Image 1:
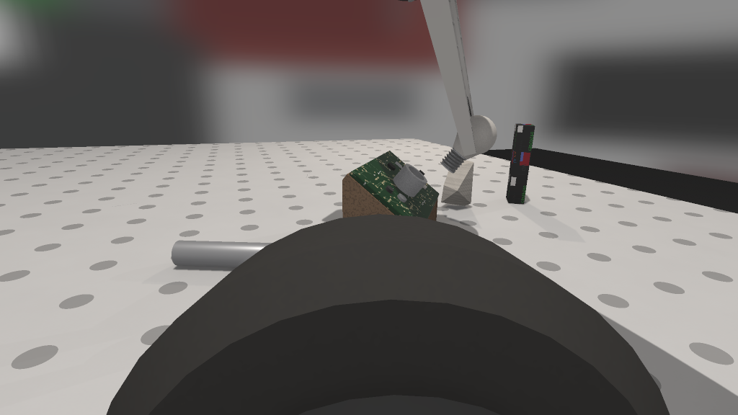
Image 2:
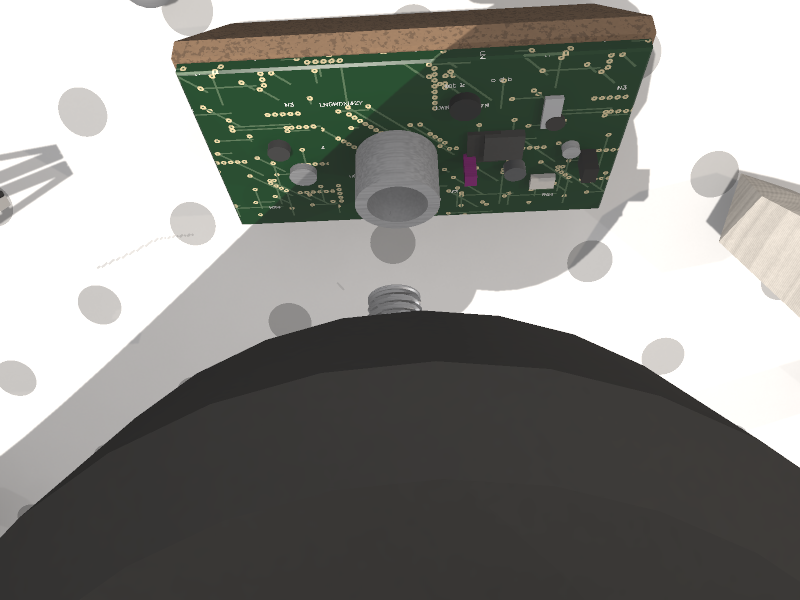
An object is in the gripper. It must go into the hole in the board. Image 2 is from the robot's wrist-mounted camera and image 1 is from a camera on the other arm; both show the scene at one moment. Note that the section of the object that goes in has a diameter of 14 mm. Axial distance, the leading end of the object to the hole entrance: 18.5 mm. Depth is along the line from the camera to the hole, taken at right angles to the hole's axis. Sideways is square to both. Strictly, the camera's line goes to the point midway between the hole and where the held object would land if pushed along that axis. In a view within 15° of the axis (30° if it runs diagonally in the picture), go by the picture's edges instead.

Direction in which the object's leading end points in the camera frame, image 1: [-0.61, 0.71, 0.36]
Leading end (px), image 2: [394, 296]
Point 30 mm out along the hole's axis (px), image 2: [400, 311]
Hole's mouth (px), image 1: [416, 173]
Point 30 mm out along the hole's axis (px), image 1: [443, 142]
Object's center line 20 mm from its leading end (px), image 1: [466, 146]
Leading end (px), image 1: [446, 167]
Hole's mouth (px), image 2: [397, 205]
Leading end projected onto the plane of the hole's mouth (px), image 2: [392, 235]
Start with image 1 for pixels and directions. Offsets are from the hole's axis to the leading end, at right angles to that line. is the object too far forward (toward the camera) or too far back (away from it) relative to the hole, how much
too far forward, 1.7 mm
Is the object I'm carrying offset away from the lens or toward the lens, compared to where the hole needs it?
It's offset toward the lens.
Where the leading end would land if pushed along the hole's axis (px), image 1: [430, 185]
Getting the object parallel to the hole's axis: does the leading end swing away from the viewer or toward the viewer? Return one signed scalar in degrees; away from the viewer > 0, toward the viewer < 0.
2
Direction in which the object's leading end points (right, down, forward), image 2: [-0.06, -0.89, 0.46]
